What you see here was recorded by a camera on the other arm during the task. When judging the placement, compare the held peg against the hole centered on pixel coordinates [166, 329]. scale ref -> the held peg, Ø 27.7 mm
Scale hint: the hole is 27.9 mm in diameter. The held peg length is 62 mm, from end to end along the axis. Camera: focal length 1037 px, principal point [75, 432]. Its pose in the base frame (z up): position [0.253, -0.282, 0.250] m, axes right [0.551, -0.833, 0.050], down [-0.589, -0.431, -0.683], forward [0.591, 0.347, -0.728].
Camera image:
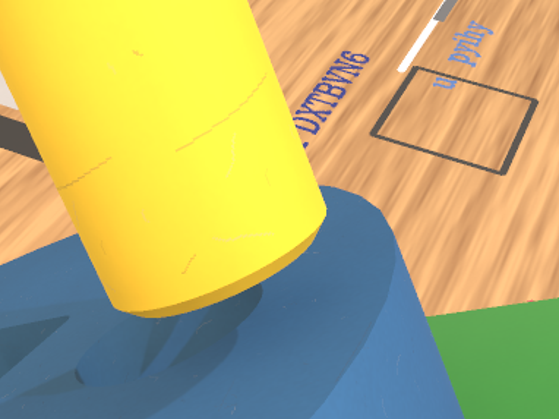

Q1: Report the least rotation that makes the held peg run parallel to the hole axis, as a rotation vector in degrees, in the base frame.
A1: [0, -1, 1]
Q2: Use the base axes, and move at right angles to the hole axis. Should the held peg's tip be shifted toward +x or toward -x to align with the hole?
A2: +x
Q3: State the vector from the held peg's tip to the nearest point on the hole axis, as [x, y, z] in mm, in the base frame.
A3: [2.8, 12.0, -9.2]
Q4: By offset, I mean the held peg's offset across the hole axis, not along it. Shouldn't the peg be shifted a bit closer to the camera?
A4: No
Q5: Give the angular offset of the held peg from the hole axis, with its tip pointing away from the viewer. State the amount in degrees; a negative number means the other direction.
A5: -1
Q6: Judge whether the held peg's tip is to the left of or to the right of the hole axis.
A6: Right
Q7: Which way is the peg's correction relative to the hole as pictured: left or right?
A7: Left
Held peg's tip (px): [221, 268]
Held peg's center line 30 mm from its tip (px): [118, 28]
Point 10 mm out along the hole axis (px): [134, 265]
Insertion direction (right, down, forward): [0.45, 0.82, 0.36]
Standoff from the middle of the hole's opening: 7.9 mm
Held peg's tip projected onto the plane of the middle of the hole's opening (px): [247, 324]
